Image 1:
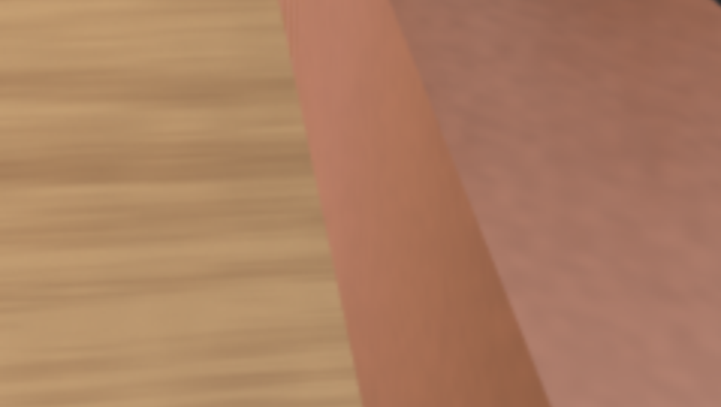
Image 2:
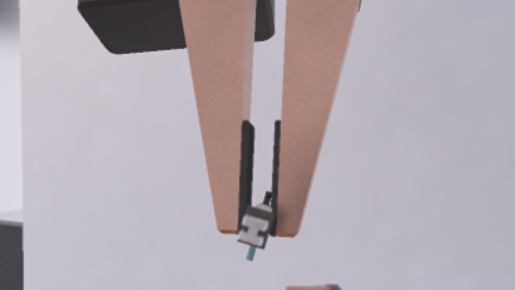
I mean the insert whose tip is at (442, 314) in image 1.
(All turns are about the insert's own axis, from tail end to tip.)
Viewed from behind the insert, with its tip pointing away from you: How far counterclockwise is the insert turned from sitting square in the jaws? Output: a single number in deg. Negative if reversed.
14
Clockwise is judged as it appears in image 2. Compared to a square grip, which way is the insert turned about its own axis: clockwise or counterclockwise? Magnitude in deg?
clockwise, 14 deg
